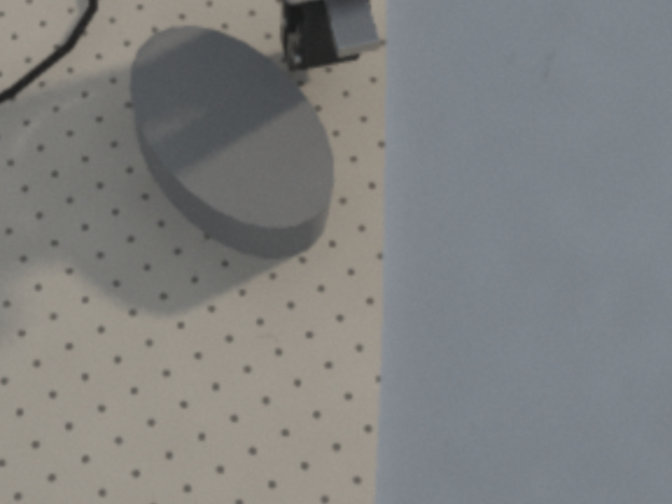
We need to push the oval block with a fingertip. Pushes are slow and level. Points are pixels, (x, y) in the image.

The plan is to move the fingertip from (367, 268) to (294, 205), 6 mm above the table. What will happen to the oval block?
It slides along with almost no turn.
